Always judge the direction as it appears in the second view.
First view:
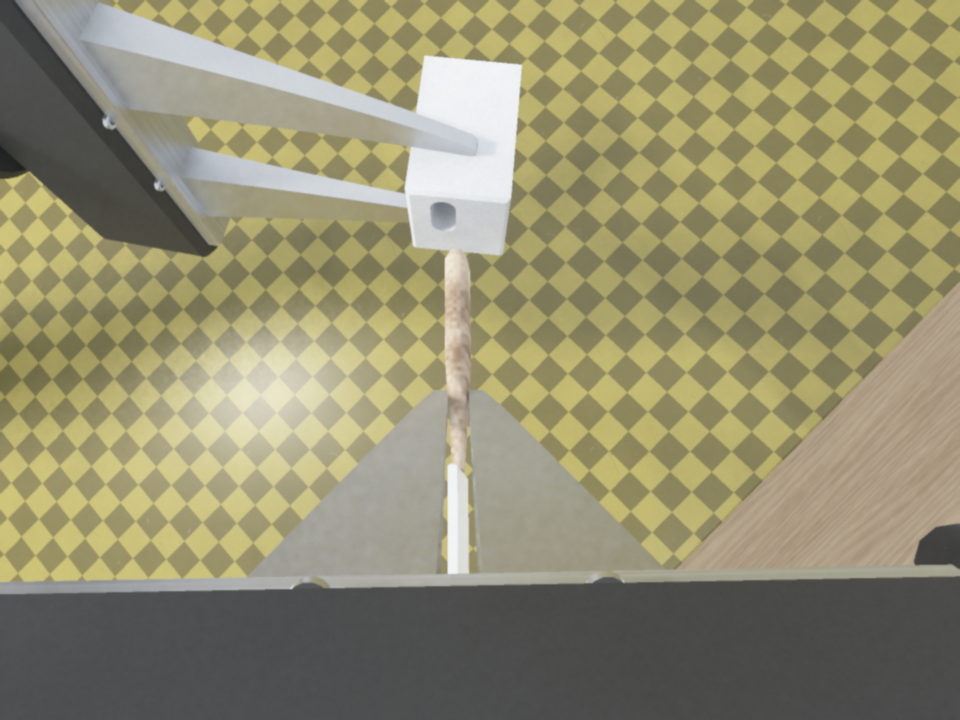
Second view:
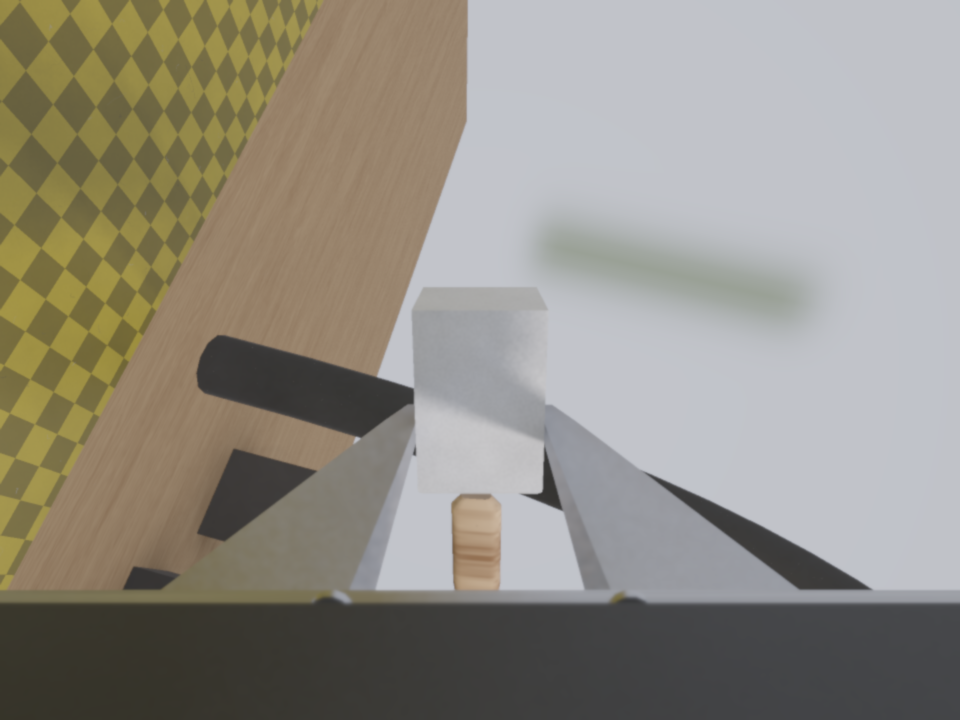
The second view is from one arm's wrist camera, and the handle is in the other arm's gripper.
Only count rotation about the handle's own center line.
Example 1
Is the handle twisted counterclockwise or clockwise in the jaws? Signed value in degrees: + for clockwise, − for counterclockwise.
+6
